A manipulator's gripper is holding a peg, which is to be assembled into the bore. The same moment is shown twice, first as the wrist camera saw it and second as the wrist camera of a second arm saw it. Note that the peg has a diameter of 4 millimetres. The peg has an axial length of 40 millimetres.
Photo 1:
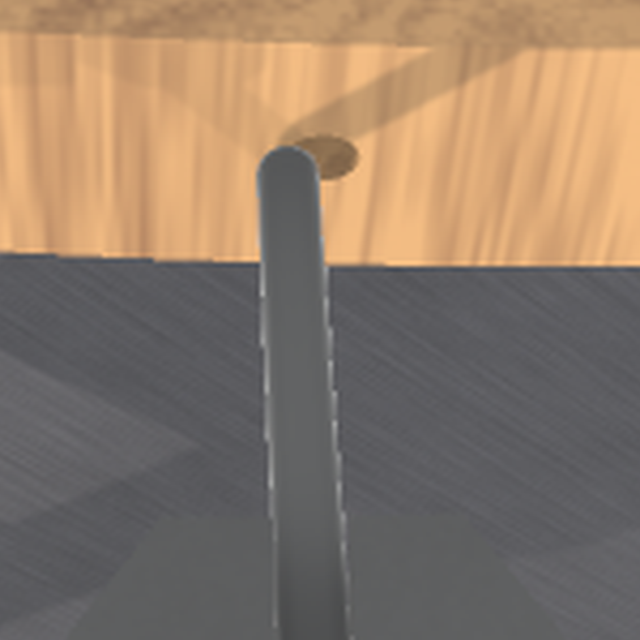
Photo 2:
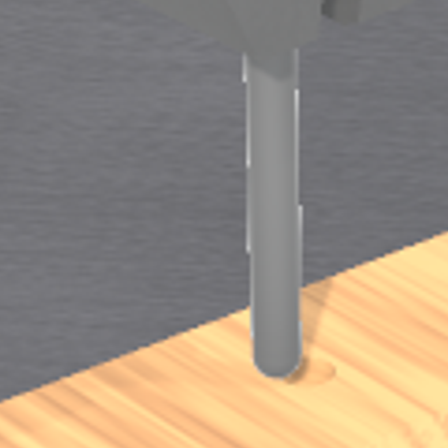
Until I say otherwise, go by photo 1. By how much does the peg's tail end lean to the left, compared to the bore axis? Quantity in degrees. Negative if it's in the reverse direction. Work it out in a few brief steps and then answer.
Tip at (286, 153)
30 mm back along its center line: (308, 551)
If it were straight, that would be at (288, 564)
The difference has a component of 20.6 px to the right
At about 17.96 px/mm, that's 20.6 / 17.96 = 1.1 mm
Its tail end leans asin(1.1 / 30) = 2° that way, so its tip points to the left
Answer: -2
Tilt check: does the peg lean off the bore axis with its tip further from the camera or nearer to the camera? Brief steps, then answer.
If it were straight, the peg would be seen about 52° from end-on
It's seen about 49° from end-on
Its tail end leans 52 - 49 = 3° nearer to the camera, so its tip points further from the camera
Answer: Further
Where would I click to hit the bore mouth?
(322, 158)
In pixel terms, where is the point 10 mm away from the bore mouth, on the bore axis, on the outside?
(325, 284)
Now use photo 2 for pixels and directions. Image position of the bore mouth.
(305, 371)
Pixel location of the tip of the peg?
(277, 375)
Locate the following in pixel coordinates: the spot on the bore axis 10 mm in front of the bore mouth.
(304, 260)
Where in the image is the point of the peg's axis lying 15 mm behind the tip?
(273, 202)
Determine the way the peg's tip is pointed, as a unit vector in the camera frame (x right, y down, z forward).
[0.03, 0.90, 0.44]
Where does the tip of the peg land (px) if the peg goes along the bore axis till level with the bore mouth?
(277, 377)
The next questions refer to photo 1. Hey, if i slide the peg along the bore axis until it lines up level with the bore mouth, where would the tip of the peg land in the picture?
(286, 151)
